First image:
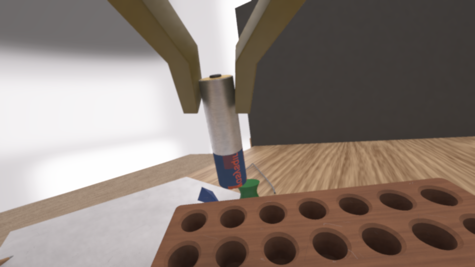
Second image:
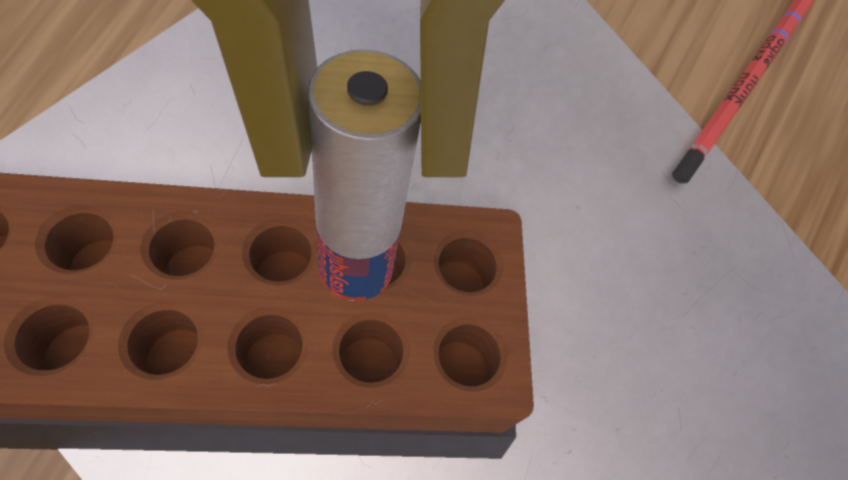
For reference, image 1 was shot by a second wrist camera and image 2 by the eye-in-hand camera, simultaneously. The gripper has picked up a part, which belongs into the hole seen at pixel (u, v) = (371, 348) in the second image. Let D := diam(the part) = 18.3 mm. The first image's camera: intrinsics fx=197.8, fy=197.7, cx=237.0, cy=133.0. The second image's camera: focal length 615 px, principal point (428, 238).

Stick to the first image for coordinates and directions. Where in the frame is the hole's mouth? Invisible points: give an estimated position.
(232, 216)
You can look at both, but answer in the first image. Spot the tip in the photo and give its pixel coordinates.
(232, 180)
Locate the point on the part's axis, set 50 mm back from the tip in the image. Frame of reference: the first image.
(220, 105)
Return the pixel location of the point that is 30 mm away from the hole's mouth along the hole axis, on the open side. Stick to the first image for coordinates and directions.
(226, 182)
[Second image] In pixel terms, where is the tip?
(356, 267)
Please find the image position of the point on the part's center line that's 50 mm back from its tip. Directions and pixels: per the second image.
(363, 147)
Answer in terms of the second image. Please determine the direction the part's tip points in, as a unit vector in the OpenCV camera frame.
[-0.13, 0.47, 0.88]
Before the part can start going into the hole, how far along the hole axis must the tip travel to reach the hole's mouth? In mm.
37.5 mm
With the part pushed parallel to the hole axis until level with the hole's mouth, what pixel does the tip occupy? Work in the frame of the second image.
(352, 315)
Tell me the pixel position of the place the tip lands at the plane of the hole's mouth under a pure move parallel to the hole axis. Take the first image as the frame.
(240, 225)
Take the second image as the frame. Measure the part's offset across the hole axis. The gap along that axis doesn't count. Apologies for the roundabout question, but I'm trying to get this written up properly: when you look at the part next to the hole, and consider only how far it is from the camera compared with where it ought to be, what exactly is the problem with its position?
It's too far from the camera
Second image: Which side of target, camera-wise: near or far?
Far.
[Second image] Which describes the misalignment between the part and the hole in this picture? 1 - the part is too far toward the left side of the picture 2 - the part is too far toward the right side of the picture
1
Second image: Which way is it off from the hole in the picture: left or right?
Left
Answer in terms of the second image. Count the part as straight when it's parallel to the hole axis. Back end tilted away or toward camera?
away
